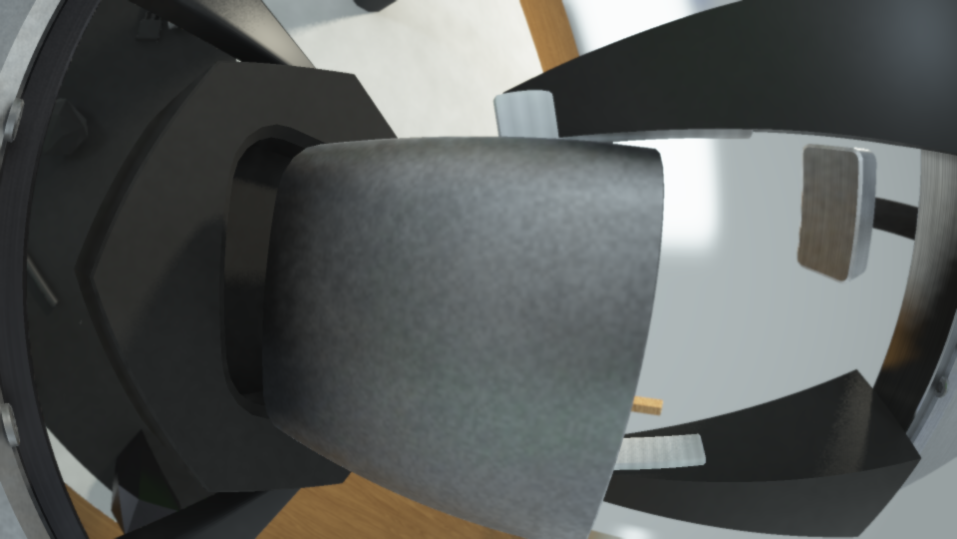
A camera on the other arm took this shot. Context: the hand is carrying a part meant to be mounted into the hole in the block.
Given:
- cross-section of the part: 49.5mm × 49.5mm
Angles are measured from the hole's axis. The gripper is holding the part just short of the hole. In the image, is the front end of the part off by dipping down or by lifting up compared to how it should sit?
up
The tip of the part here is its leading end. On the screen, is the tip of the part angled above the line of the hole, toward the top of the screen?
Yes
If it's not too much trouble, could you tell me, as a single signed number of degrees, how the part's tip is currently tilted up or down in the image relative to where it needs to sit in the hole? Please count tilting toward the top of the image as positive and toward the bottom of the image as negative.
+7°
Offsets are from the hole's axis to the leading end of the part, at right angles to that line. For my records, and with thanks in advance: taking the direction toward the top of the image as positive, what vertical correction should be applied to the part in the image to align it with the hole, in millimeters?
+4 mm
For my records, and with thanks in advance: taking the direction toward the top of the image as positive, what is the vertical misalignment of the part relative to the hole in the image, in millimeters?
-4 mm
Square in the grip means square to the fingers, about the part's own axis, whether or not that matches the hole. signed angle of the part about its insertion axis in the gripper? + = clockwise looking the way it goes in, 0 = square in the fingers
+22°
